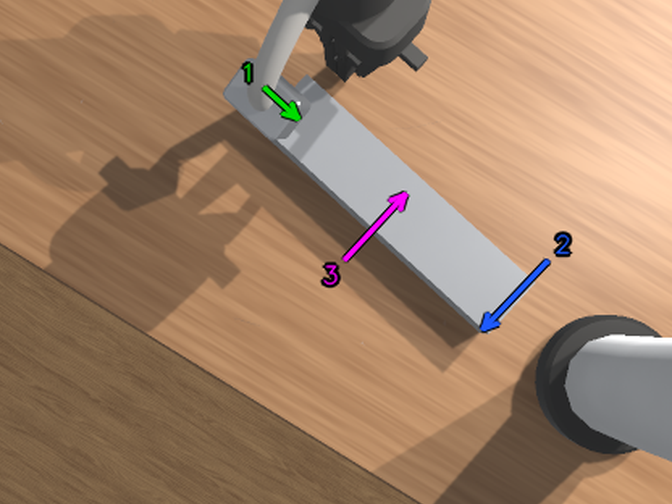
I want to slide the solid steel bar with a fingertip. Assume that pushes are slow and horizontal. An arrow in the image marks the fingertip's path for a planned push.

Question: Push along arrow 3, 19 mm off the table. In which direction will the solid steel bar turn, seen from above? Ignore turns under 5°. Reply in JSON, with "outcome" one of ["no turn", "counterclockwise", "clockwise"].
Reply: {"outcome": "no turn"}
